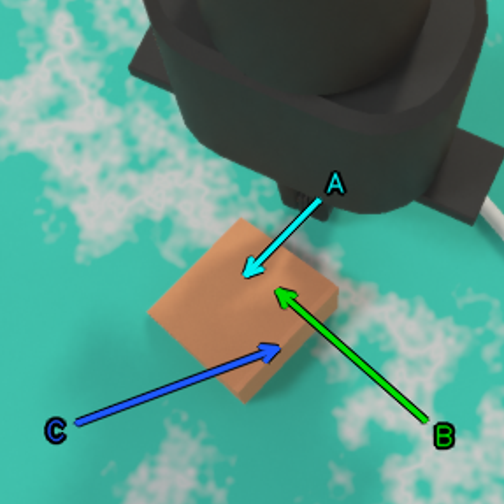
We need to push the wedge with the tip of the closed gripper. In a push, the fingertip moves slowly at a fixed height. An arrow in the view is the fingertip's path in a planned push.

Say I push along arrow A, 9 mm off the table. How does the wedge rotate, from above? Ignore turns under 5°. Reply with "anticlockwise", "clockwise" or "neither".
anticlockwise
